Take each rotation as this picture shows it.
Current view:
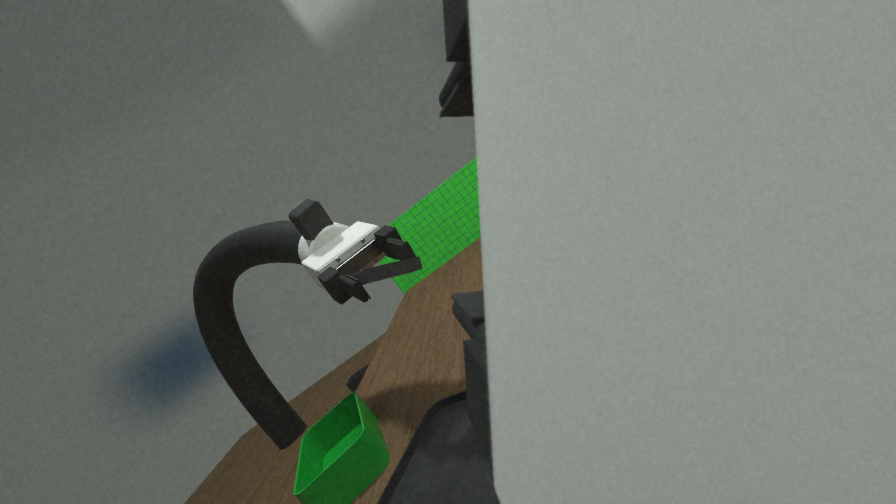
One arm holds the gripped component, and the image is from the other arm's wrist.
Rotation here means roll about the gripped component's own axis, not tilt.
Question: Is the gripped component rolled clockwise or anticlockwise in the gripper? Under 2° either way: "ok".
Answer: clockwise
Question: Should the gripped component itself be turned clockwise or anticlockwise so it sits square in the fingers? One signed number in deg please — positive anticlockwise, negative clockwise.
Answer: 25
